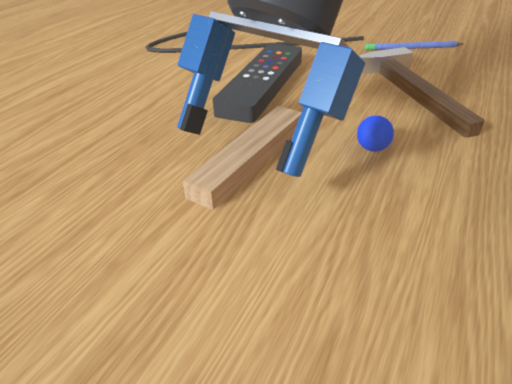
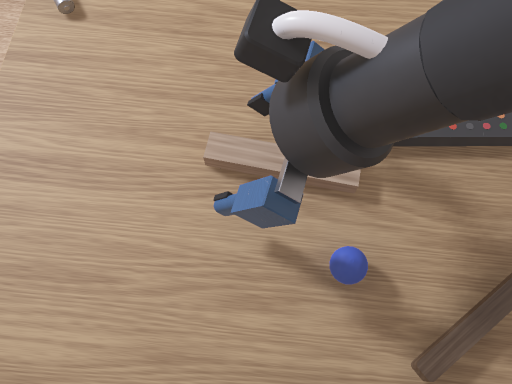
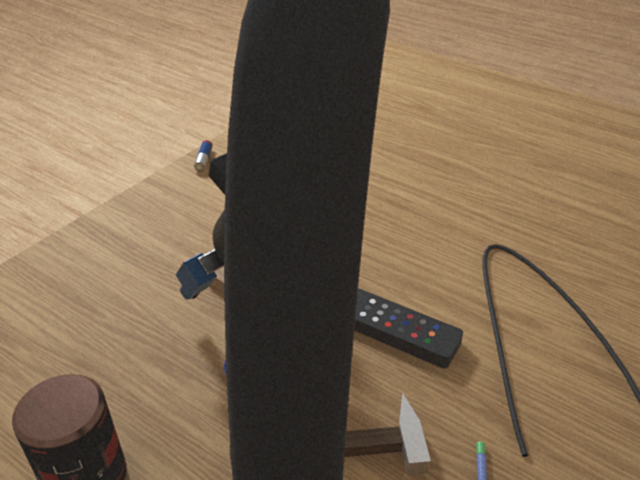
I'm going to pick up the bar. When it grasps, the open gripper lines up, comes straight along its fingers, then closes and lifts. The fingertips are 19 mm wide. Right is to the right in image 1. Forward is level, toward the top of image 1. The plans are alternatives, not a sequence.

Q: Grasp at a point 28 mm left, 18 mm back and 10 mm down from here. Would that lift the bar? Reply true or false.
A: false

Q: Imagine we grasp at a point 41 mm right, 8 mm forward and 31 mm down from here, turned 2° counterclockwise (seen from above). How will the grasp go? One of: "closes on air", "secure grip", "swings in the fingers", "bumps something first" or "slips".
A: bumps something first

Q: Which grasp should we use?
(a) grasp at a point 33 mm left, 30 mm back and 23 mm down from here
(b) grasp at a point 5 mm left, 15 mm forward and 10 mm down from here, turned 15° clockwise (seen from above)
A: (a)

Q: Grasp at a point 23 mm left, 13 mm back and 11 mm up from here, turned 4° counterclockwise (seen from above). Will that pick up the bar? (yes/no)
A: no

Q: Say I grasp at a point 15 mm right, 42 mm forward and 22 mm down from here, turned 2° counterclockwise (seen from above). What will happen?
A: It's held firmly, and lifts cleanly.

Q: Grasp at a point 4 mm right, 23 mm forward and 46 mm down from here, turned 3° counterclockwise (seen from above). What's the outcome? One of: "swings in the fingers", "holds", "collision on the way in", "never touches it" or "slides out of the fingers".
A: collision on the way in
